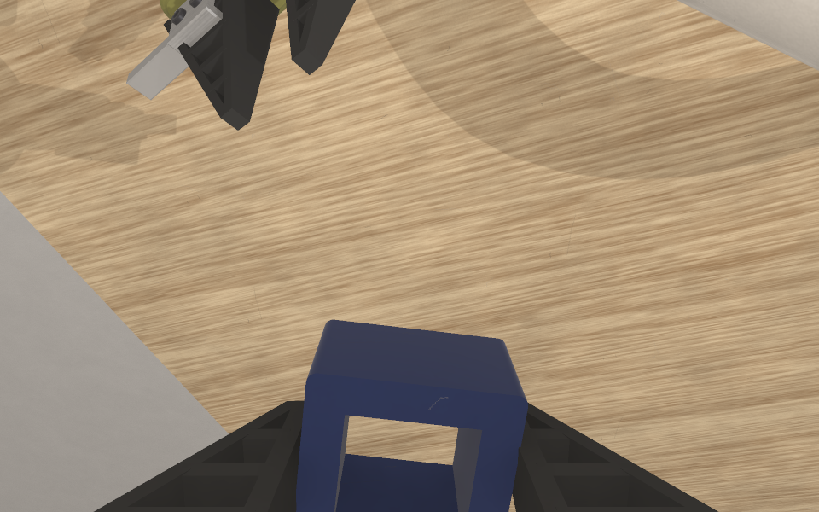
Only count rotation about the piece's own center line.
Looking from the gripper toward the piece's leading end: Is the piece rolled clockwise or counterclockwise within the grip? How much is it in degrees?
clockwise, 6.9°

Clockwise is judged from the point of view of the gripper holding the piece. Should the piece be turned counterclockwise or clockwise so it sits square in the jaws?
counterclockwise

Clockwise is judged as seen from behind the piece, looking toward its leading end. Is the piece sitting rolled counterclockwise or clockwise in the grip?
clockwise

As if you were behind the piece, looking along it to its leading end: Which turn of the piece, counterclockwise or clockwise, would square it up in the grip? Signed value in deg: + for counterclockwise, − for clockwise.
6.9
